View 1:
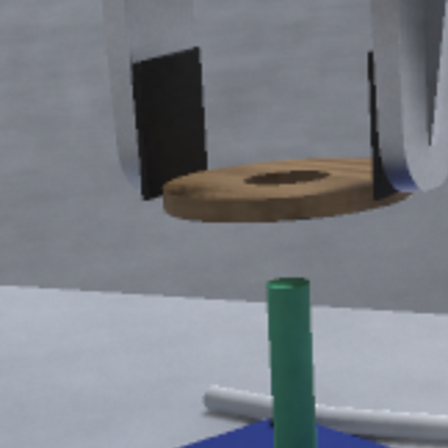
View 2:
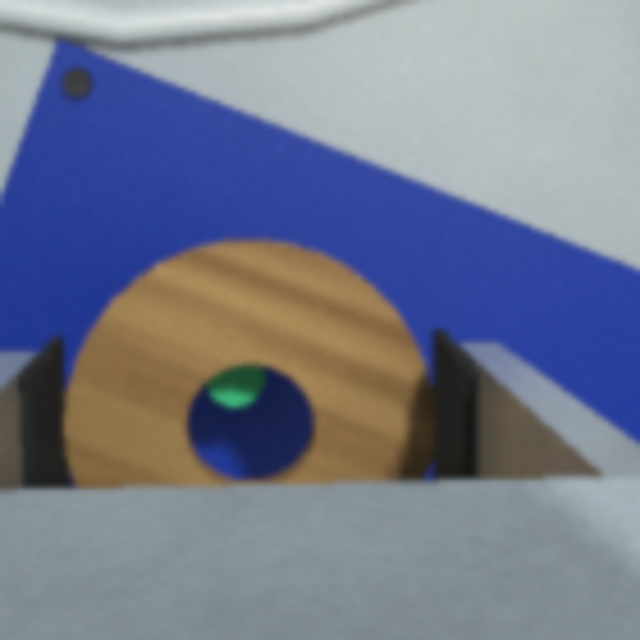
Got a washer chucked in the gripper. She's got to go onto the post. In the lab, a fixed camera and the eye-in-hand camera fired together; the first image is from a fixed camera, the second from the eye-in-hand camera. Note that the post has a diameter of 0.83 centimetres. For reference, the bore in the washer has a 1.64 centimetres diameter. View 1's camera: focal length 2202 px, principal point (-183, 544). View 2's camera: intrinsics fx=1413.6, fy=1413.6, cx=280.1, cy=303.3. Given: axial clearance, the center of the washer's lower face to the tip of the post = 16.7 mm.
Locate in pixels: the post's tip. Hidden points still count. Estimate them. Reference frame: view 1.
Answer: (287, 282)
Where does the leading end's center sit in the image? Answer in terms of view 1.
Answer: (287, 200)
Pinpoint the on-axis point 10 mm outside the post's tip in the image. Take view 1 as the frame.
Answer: (285, 233)
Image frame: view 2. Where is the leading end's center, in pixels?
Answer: (250, 419)
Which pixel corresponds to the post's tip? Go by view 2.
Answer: (235, 377)
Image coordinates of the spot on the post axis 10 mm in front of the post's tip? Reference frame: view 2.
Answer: (237, 397)
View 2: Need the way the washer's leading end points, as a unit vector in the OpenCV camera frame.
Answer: [-0.03, -0.15, 0.99]
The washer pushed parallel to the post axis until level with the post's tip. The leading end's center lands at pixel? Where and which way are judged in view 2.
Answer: (244, 385)
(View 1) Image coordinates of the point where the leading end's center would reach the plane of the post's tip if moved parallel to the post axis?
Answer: (291, 284)
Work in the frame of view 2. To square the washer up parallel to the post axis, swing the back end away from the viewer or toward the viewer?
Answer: Away
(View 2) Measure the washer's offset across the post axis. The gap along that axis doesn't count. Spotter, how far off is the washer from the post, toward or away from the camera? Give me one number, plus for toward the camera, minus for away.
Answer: -1.3 mm
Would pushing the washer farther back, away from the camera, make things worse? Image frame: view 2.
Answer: Yes
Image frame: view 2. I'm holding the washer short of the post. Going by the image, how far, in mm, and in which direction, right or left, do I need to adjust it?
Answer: 1.2 mm, left
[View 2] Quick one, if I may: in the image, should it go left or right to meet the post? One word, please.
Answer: left
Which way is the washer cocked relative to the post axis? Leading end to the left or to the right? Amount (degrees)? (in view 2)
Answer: Right, 1°
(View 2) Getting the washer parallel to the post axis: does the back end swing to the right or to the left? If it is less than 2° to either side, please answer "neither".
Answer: neither
